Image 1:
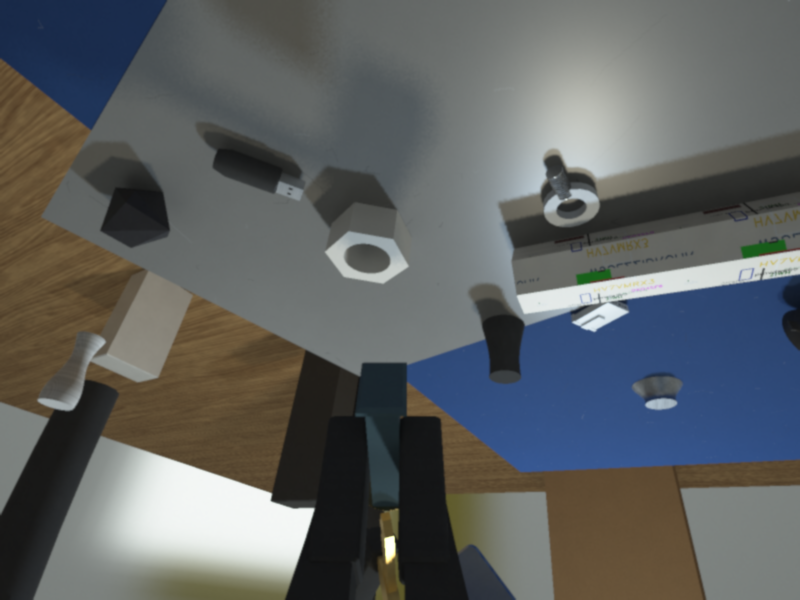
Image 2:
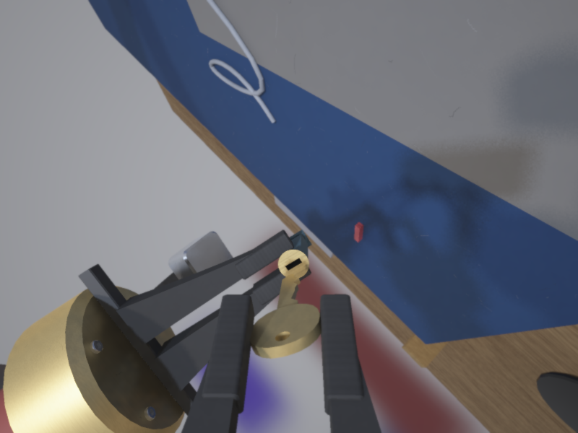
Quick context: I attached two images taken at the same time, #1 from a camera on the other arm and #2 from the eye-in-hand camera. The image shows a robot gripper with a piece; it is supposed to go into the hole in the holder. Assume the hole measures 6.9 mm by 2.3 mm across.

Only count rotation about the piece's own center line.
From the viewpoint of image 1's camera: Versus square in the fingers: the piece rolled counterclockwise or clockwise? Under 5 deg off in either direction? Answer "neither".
Clockwise
